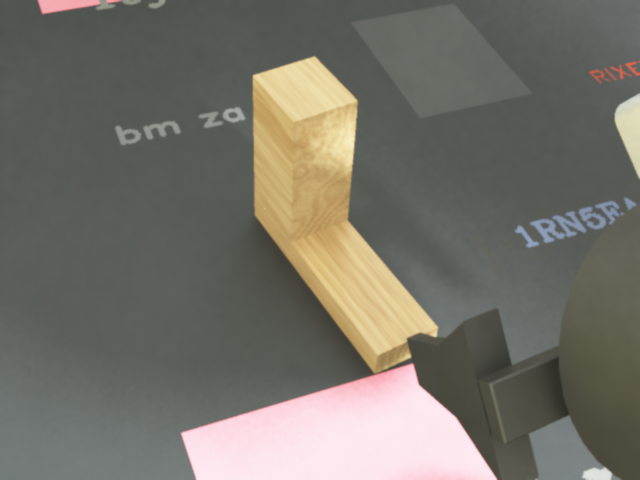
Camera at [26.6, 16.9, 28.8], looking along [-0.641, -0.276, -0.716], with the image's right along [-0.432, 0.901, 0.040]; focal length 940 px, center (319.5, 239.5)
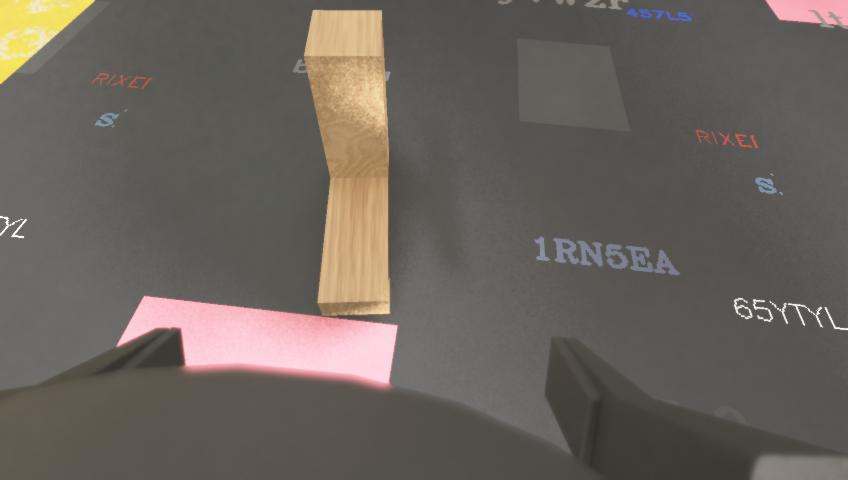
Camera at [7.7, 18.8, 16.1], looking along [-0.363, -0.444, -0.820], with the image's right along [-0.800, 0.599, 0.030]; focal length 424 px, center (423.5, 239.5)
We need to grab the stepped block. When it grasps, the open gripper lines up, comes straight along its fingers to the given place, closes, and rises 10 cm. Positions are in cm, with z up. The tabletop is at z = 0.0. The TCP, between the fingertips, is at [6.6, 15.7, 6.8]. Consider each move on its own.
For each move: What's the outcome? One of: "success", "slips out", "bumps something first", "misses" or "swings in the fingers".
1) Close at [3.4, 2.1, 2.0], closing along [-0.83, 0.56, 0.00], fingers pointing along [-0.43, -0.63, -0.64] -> bumps something first
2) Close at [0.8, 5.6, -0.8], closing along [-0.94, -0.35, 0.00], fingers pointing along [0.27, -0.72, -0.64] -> bumps something first
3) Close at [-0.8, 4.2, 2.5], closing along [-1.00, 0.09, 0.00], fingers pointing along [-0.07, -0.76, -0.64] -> success
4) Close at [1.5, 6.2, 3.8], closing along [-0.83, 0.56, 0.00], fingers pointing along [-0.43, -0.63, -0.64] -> success
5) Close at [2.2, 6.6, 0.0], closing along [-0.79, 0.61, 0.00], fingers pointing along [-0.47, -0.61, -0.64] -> bumps something first
